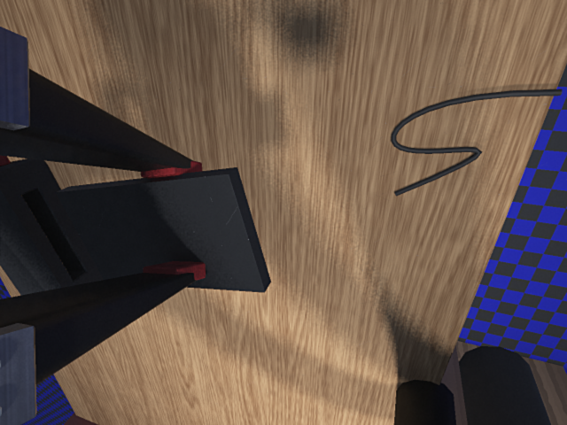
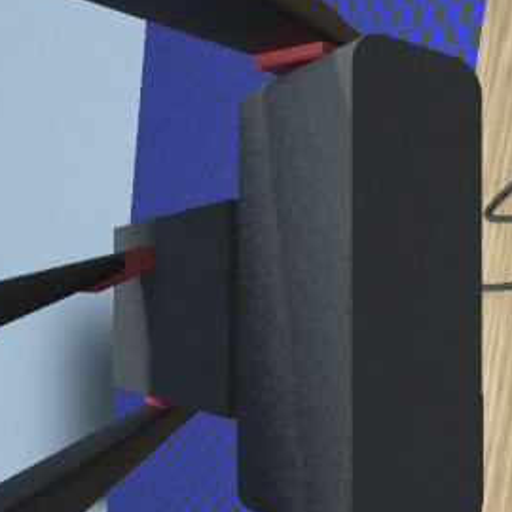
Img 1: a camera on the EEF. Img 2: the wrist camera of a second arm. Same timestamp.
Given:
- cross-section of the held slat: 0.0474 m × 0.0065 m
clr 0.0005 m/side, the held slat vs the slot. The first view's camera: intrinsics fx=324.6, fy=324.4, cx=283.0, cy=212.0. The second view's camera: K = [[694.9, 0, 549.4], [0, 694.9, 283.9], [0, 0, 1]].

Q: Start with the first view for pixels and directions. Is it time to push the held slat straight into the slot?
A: Yes. It's lined up and straight, so push it straight in.

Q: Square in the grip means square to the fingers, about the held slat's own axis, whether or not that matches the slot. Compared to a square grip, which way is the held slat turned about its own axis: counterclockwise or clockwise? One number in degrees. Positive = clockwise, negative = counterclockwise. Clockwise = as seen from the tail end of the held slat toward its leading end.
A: -27.4
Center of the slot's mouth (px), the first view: x=57, y=236
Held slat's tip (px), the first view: x=87, y=236
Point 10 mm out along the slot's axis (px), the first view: x=70, y=236
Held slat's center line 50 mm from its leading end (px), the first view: x=170, y=235
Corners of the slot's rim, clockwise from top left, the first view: x=22, y=194, x=38, y=188, x=86, y=271, x=74, y=280
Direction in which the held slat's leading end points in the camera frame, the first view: [-0.91, 0.04, 0.41]
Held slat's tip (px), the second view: x=243, y=308
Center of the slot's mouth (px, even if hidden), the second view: x=293, y=309
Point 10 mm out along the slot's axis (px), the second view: x=270, y=309
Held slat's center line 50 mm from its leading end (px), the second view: x=166, y=307
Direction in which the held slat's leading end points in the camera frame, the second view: [0.72, -0.02, -0.69]
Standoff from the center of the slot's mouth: 23 mm
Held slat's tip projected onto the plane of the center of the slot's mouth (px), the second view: x=293, y=309
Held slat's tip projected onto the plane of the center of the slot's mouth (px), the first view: x=56, y=236
